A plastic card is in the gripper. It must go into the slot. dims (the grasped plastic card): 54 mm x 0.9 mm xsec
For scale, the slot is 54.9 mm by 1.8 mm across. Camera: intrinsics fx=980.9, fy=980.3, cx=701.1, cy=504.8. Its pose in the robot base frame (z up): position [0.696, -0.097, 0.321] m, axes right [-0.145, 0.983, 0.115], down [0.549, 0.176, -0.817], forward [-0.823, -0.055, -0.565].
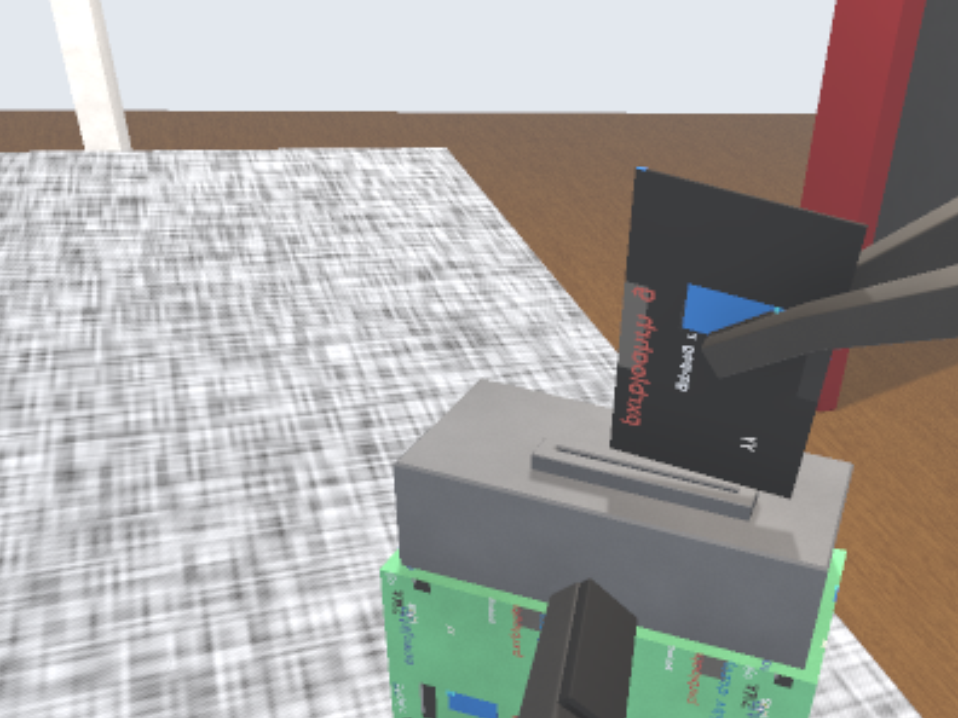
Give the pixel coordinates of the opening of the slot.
(645, 468)
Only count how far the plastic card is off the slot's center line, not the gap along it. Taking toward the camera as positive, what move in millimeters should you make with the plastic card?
-3.4 mm
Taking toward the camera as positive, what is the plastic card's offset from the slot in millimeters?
3.4 mm
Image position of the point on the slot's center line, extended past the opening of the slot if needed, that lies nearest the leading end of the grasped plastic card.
(646, 460)
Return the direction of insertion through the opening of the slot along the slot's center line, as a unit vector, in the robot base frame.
[0.00, 0.00, -1.00]
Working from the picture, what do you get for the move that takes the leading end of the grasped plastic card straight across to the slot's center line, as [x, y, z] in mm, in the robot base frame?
[-1.7, -15.8, 0.0]
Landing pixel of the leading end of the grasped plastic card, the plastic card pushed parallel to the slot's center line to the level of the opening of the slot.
(698, 481)
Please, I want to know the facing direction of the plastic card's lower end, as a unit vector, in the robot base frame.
[-0.18, -0.05, -0.98]
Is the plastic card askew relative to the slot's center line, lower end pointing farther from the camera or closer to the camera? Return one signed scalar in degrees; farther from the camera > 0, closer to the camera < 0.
10
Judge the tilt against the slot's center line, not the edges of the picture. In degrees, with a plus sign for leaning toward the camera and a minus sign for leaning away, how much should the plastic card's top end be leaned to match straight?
-10°
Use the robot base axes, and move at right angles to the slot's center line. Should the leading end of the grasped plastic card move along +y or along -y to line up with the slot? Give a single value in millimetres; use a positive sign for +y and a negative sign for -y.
-15.8
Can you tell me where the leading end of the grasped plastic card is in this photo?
(699, 473)
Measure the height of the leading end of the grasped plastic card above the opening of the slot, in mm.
2.9
